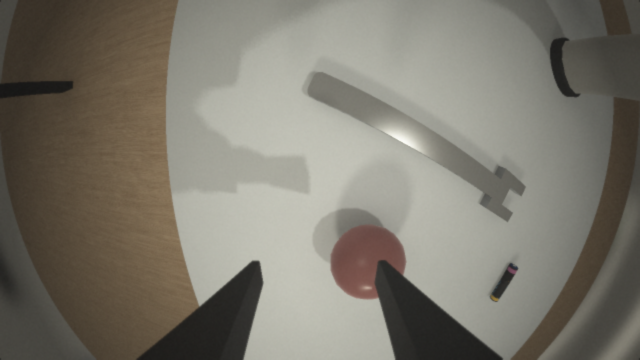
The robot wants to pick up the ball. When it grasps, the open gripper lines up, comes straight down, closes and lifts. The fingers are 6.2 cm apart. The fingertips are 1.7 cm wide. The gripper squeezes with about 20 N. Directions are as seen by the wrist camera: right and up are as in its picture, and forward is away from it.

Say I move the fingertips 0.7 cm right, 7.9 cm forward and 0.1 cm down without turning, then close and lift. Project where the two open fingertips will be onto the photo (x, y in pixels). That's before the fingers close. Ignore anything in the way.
(292, 237) and (363, 237)

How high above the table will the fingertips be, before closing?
3.0 cm

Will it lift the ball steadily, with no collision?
No

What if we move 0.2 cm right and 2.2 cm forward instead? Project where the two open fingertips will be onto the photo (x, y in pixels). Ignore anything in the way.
(273, 258) and (371, 258)

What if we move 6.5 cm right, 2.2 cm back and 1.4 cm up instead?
(395, 261) and (497, 246)
